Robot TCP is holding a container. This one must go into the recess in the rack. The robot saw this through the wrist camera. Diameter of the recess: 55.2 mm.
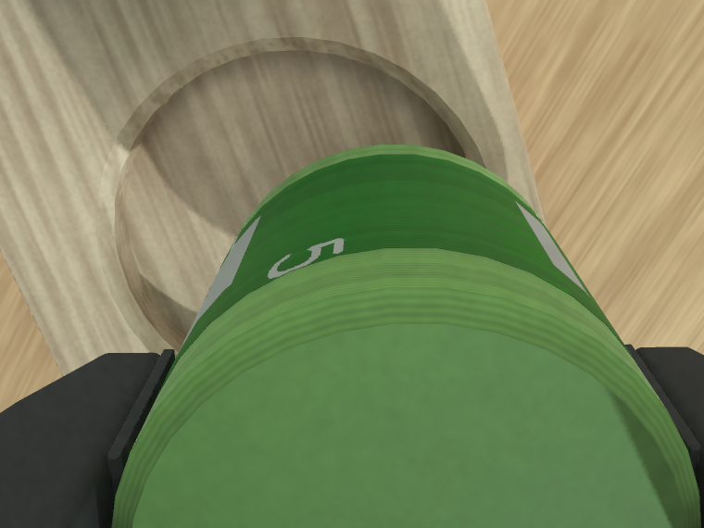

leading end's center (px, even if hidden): [393, 306]
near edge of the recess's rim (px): [311, 52]
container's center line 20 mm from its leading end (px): [397, 377]
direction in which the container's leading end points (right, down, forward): [-0.04, -0.28, 0.96]
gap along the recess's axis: 7.3 mm
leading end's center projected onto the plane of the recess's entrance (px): [392, 286]
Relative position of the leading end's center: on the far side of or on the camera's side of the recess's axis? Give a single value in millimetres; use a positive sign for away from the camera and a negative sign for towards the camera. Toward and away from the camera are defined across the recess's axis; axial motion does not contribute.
6.3
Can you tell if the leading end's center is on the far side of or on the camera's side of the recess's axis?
far side
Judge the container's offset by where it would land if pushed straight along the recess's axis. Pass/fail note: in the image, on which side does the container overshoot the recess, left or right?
Right
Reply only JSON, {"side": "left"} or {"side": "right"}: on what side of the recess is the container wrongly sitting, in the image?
{"side": "right"}
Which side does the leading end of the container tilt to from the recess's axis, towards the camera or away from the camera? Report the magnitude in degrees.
0°
